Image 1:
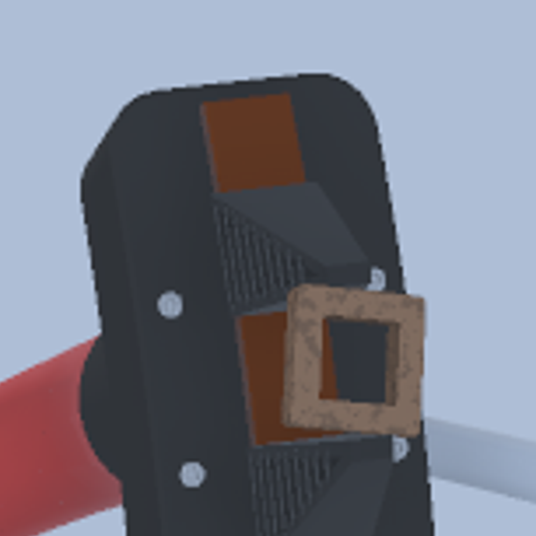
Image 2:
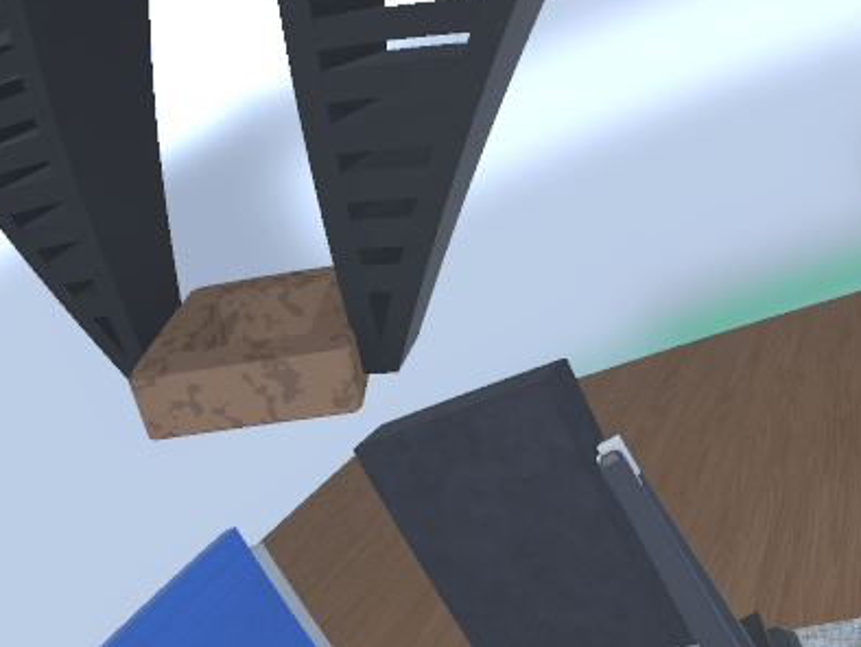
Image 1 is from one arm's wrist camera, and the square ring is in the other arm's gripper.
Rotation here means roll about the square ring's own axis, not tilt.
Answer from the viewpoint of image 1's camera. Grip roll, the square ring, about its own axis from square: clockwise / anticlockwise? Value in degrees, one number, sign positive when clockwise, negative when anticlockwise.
11.6
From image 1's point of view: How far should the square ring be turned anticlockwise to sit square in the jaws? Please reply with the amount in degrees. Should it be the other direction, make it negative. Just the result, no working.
11.6
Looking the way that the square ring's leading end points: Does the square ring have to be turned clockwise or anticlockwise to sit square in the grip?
clockwise
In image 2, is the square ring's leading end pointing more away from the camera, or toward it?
away
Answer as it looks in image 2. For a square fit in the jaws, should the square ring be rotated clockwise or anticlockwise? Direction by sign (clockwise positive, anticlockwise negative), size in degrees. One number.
11.6
